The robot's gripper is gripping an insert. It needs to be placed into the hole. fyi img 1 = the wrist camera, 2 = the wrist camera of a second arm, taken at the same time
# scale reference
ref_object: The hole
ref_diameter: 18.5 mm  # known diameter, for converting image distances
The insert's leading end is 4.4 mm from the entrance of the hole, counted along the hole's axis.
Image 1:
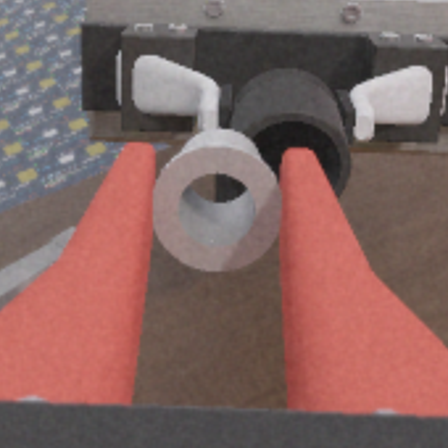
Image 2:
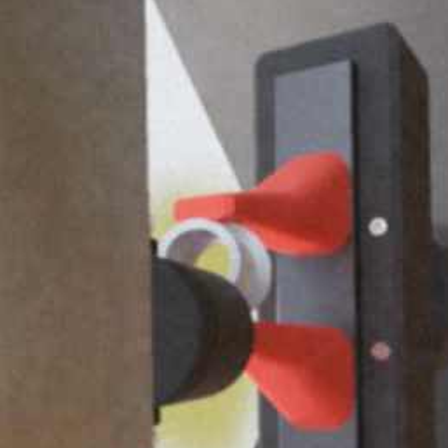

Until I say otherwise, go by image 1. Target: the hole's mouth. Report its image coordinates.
(290, 168)
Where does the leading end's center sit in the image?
(219, 170)
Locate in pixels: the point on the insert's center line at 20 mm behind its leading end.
(217, 206)
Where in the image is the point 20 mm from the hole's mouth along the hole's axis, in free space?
(296, 218)
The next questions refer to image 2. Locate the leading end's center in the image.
(197, 262)
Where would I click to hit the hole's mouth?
(193, 334)
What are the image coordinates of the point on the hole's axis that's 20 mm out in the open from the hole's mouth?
(231, 335)
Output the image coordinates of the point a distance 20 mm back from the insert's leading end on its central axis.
(220, 272)
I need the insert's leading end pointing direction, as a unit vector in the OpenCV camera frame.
[-0.21, -0.01, -0.98]
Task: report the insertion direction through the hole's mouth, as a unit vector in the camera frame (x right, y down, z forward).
[-0.34, -0.02, -0.94]
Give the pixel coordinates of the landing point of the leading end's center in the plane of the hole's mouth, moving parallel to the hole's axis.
(187, 259)
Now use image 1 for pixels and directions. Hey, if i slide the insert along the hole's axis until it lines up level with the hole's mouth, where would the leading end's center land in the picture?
(220, 160)
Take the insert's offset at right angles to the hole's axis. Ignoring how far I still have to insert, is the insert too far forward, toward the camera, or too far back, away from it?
It's too far forward.
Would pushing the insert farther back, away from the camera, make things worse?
No
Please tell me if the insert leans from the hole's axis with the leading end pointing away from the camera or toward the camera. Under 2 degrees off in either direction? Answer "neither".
Away
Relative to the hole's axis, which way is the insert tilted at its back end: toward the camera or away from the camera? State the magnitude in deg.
Toward, 8 degrees
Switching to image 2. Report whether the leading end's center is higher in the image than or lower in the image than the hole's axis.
Higher
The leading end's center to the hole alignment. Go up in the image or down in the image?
Down
